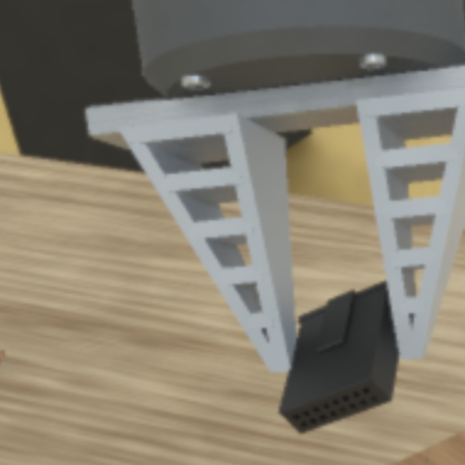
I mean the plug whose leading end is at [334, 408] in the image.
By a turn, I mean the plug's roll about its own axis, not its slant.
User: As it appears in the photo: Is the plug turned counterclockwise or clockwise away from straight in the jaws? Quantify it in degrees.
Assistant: Counterclockwise, 20.6°
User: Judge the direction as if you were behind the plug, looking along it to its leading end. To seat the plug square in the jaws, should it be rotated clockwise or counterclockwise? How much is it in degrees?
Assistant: Counterclockwise, 20.6°
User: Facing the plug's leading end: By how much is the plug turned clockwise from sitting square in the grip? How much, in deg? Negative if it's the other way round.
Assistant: -20.6
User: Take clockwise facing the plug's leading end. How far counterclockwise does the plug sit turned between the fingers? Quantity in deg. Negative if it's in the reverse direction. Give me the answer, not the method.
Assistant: 20.6
